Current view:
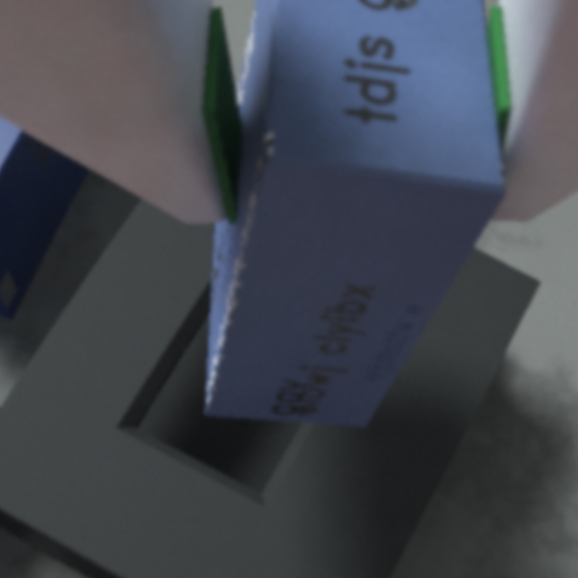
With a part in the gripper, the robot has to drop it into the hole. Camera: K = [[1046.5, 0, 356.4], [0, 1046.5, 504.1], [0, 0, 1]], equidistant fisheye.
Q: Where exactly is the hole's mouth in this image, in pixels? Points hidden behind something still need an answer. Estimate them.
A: (253, 361)
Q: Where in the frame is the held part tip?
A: (287, 305)
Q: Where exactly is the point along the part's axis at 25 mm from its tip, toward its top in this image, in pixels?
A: (323, 202)
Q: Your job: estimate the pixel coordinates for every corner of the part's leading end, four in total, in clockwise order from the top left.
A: (220, 198), (357, 212), (360, 424), (209, 413)
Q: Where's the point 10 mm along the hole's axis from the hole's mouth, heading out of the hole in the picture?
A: (253, 335)
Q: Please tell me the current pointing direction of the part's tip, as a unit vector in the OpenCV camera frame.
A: [-0.22, 0.31, 0.93]
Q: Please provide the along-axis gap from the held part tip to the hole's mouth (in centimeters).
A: 2.71
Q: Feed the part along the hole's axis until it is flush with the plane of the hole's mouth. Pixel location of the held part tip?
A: (282, 380)
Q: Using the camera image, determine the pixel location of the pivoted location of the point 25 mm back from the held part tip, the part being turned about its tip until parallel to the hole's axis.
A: (295, 209)
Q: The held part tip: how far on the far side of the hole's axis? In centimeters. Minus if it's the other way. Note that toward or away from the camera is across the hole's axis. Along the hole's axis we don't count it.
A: -0.32
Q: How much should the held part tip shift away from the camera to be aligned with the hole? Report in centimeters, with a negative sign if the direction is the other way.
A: 0.32
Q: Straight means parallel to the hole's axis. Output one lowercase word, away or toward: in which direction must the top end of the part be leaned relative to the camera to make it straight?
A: toward
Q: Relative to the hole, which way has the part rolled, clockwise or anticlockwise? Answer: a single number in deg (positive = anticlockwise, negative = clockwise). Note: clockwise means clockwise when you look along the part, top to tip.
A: 28
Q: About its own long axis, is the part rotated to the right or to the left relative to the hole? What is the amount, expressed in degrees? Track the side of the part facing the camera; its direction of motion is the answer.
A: 28 deg right
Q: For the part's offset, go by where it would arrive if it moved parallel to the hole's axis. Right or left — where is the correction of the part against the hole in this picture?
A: Left
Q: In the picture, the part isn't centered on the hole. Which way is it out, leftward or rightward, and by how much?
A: Rightward, 4.7 mm
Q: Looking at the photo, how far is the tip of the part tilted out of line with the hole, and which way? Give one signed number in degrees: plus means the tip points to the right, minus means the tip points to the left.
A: -7°
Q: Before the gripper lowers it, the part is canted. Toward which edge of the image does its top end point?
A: Right
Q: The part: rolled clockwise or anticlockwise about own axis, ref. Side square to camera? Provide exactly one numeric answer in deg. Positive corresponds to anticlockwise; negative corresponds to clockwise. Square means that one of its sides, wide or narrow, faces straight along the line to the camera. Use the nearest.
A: 15
